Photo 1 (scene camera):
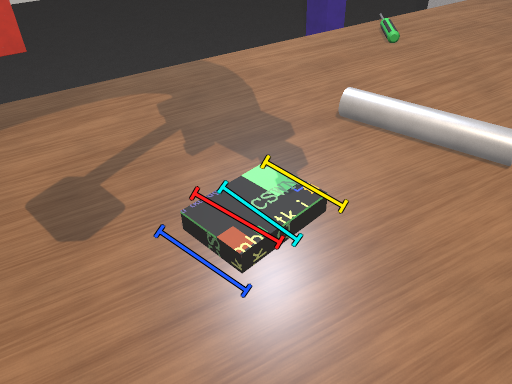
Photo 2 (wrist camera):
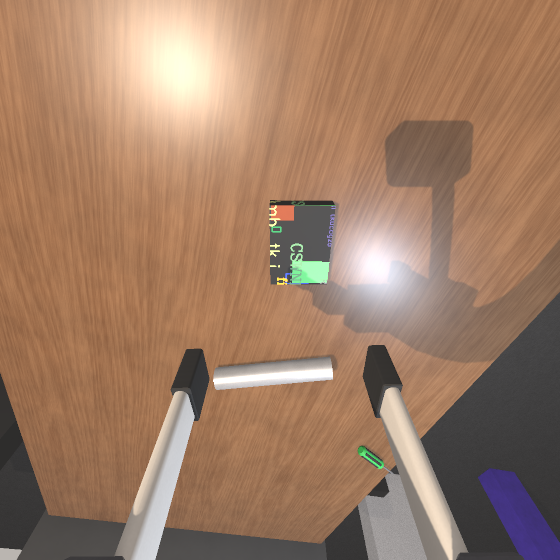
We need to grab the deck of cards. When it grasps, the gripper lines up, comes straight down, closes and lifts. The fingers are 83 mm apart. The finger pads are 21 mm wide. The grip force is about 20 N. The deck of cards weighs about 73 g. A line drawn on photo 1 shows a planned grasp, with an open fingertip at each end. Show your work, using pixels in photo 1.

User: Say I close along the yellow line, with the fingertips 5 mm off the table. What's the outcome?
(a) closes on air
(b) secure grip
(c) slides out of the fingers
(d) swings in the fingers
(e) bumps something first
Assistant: Open fingertips: (265, 161) and (343, 206)
Way in: clear.
The fingers overlap it by 12 mm from their tips.
They meet a corner or a slope.
That's too steep for friction to hold.
Answer: c
